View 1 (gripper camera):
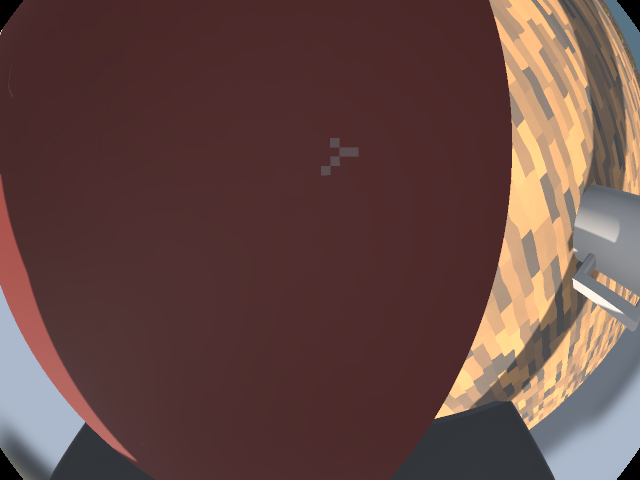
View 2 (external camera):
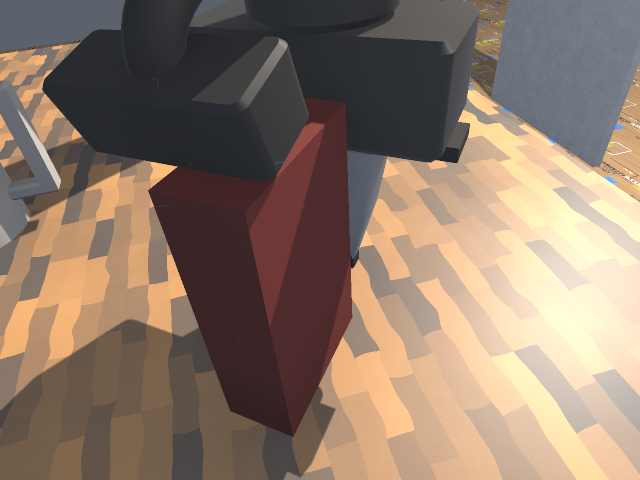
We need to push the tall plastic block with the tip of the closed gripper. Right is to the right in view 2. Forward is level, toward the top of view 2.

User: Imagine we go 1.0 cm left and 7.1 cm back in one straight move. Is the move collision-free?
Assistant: No
